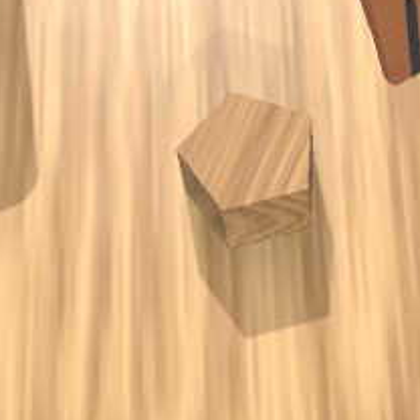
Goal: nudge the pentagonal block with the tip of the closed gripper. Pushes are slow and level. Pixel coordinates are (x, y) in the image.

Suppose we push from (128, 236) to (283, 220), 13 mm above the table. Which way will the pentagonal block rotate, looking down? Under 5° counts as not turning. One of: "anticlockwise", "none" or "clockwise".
anticlockwise
